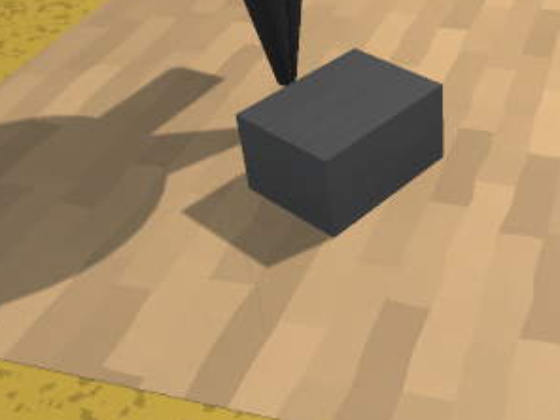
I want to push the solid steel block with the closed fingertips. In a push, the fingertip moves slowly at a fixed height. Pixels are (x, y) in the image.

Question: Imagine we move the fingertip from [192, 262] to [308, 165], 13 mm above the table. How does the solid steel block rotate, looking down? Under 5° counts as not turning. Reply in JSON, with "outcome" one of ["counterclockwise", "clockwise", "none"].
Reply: {"outcome": "none"}
